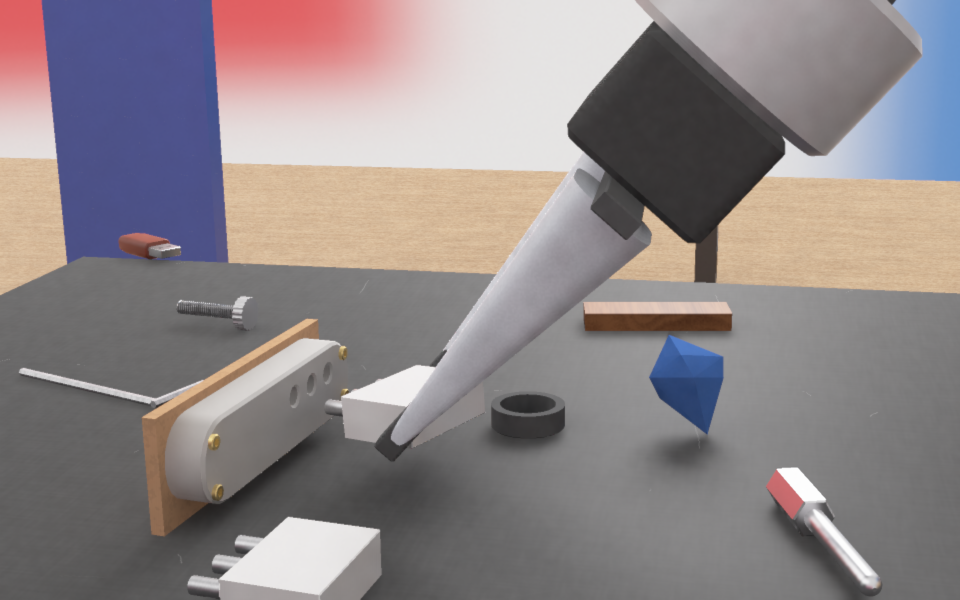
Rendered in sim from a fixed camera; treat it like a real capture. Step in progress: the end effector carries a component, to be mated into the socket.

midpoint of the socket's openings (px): [312, 384]
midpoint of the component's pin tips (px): [354, 396]
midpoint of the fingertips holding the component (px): [405, 418]
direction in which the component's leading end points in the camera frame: [-0.80, -0.07, 0.59]
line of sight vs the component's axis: 49 degrees
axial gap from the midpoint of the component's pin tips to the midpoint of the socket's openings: 13.9 mm
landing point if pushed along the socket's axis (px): [315, 392]

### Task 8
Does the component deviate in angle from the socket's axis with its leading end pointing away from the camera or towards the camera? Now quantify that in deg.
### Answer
away, 17 degrees

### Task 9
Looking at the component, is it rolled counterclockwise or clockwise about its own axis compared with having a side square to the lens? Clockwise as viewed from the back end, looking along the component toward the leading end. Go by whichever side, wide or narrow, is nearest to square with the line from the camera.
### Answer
counterclockwise

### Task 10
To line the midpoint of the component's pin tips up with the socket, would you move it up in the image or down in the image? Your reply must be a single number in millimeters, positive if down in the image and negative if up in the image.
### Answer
-2.4

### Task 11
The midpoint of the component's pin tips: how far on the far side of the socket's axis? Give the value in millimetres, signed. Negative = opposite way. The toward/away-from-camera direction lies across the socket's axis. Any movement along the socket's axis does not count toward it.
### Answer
3.2
